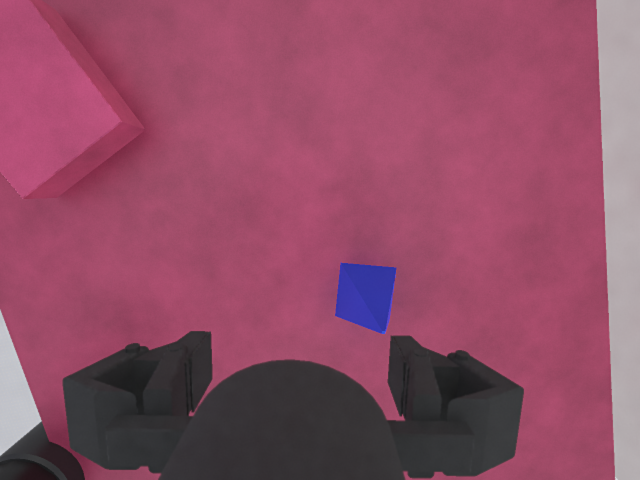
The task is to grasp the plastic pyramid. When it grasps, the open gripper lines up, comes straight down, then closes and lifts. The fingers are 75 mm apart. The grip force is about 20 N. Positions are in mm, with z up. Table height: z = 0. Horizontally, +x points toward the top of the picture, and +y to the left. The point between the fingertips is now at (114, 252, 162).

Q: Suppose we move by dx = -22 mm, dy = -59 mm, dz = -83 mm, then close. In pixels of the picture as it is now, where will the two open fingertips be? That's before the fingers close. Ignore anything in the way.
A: (338, 322) and (445, 324)

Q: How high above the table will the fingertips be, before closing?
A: 79 mm

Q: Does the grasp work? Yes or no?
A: Yes

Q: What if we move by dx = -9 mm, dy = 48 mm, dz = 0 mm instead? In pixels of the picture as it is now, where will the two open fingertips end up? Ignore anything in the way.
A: (101, 374) and (277, 378)

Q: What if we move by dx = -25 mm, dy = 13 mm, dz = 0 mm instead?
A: (184, 408) and (356, 411)

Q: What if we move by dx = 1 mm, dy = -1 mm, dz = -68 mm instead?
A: (249, 297) and (367, 300)

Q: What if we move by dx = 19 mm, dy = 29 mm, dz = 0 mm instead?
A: (138, 313) and (319, 318)
